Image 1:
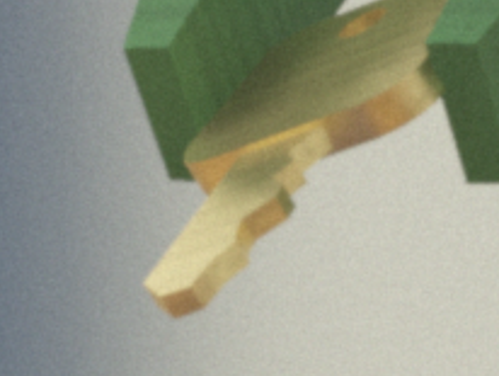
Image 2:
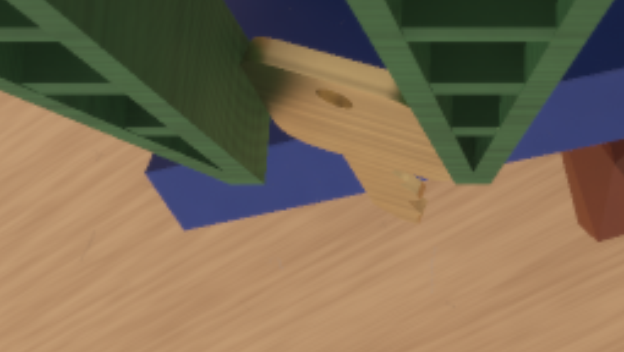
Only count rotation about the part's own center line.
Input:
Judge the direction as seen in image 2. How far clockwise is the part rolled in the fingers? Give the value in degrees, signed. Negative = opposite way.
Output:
18
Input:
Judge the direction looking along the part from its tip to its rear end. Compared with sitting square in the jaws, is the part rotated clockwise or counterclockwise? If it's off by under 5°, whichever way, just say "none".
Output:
counterclockwise
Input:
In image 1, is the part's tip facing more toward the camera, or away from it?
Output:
toward
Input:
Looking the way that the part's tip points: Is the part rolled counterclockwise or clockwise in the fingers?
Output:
clockwise
